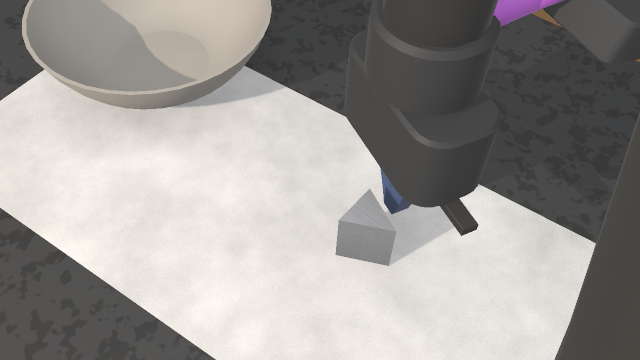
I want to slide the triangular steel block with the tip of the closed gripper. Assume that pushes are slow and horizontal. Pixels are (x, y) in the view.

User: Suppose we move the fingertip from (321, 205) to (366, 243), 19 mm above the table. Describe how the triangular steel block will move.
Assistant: It slides, and turns counterclockwise by about 55° (seen from above).

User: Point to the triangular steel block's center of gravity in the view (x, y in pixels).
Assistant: (365, 231)
